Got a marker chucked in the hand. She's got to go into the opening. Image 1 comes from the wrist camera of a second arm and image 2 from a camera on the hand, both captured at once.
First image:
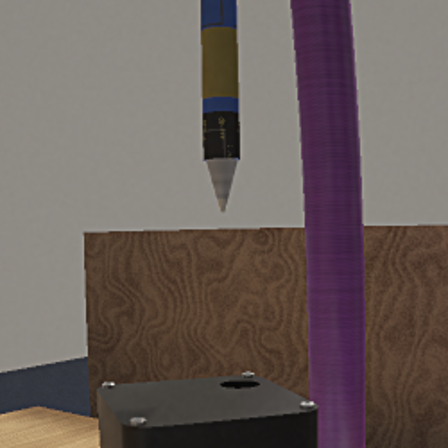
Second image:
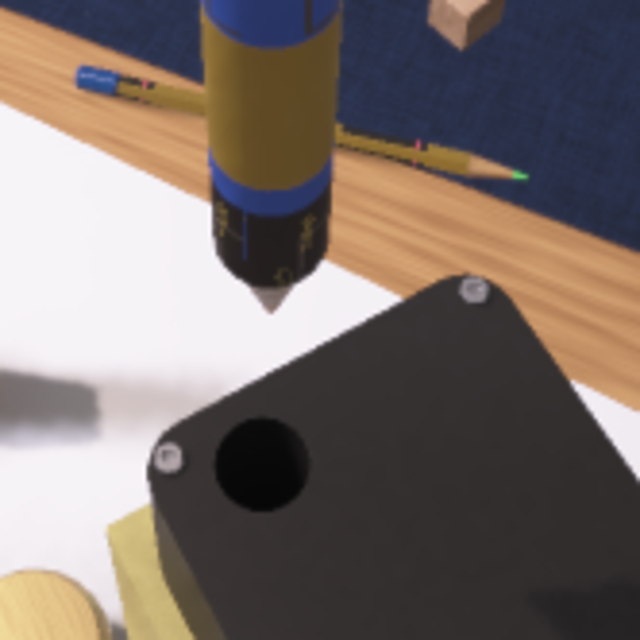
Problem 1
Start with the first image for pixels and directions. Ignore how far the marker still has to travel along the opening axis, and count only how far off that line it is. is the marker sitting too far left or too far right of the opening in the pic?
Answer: too far left

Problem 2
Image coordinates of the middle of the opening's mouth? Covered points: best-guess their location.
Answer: [239, 384]

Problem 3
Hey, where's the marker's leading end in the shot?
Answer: [222, 212]

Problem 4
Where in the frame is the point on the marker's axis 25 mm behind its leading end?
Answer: [221, 152]

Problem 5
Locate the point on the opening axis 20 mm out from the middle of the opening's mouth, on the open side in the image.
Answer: [238, 337]

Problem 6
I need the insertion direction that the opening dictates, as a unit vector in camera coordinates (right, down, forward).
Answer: [0.02, 1.00, 0.05]

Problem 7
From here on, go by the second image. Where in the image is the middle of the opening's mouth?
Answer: [262, 464]

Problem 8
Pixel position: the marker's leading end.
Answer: [271, 309]

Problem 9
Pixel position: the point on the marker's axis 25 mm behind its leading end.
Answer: [271, 223]

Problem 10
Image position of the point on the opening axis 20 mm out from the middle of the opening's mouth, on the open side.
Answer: [261, 418]

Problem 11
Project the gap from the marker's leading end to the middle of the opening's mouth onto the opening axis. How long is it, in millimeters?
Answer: 72.1 mm

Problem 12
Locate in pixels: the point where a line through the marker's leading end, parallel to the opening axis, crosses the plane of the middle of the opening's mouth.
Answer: [270, 494]

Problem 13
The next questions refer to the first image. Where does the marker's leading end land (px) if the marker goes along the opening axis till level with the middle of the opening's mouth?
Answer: [226, 384]

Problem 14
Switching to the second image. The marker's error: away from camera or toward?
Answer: Toward the camera.

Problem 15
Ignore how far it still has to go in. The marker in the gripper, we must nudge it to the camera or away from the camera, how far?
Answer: Away from the camera, 5.4 mm.
